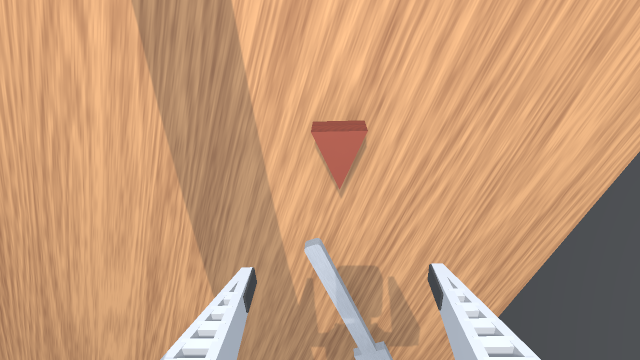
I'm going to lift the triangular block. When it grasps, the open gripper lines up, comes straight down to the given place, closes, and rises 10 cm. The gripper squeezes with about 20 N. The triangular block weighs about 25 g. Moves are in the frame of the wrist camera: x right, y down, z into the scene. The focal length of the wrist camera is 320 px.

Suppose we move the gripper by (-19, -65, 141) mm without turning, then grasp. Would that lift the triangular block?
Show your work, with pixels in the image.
Open fingertips: (266, 147) and (347, 143)
Their height above the table: 6 mm
Way in: a finger hits the triangular block at (348, 148).
Answer: No.

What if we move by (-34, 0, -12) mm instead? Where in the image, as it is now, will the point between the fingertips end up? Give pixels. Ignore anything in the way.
(246, 283)

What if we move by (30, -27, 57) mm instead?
(386, 195)

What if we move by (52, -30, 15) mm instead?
(457, 195)

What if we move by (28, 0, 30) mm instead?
(393, 255)

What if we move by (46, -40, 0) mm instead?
(458, 171)

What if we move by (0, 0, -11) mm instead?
(342, 282)

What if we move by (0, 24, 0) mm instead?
(340, 335)

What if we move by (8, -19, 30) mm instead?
(353, 216)
